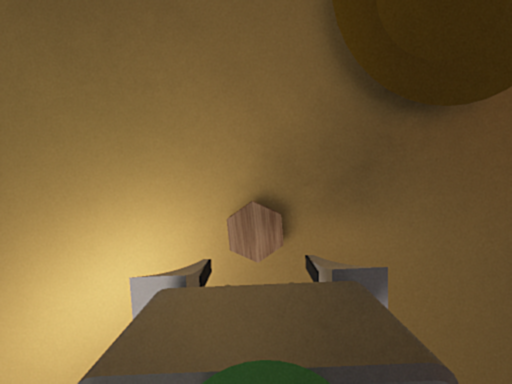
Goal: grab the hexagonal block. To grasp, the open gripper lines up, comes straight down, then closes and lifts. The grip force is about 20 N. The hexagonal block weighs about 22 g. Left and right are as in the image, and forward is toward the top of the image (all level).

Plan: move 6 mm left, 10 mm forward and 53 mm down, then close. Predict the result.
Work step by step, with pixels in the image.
Open fingertips: [216, 234] and [287, 232]
Their height above the table: 4 mm
Way in: clear.
The fingers overlap it by 9 mm from their tips.
Width at the pads: 57 mm
Once gripped, the pads press on it head-on.
Weight: about 22 g
Center of mass: [255, 230], 3 mm horizontally from the middle of where it's gripped
The pads can hold that.
Answer: It's held firmly, and lifts cleanly.
